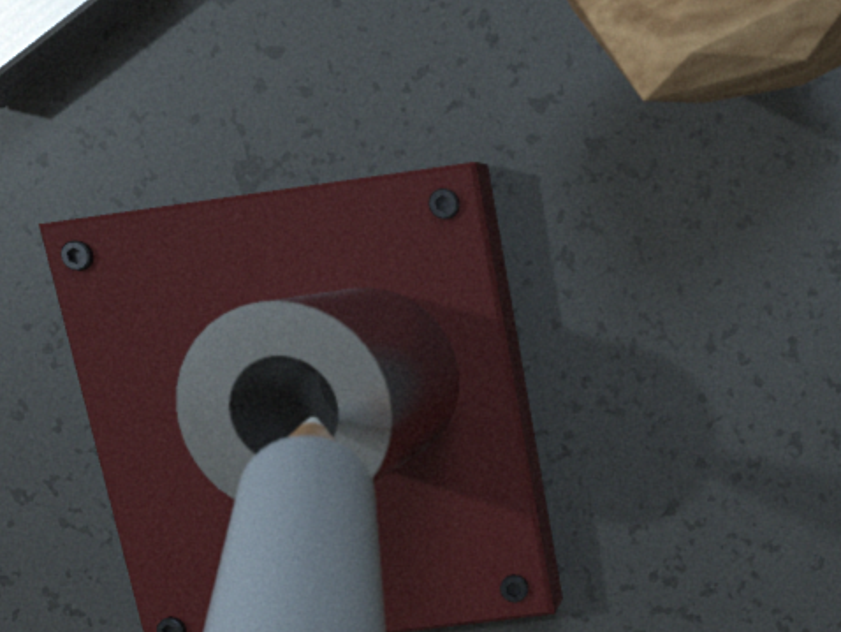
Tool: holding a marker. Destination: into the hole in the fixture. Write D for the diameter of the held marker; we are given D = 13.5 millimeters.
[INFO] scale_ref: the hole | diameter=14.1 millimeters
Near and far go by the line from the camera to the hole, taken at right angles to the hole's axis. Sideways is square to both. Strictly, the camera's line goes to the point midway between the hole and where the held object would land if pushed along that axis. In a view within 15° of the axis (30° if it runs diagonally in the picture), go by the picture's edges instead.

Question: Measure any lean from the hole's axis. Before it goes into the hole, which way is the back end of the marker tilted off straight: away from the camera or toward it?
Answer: The back end is tilted 14.7° toward the camera.
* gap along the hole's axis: 1.7 mm
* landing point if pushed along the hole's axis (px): [318, 420]
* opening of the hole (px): [283, 410]
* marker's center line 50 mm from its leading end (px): [301, 575]
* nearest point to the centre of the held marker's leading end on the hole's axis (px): [278, 412]
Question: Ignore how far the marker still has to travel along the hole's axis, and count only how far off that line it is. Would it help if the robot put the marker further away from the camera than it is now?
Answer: Yes
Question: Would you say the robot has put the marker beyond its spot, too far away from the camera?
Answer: No
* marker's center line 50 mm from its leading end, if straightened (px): [99, 514]
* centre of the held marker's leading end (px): [313, 422]
